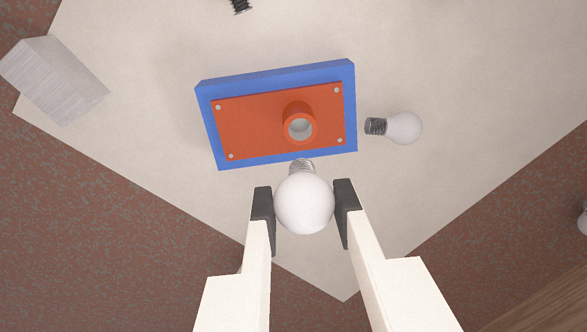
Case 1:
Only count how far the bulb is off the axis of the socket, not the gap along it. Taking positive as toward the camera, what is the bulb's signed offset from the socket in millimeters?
-6.8 mm
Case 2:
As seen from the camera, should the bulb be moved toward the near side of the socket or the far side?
near
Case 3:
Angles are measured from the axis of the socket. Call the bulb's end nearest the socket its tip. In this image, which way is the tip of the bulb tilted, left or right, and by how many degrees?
Right, 2 degrees
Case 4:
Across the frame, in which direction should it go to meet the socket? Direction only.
right
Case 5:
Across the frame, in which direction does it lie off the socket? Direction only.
left
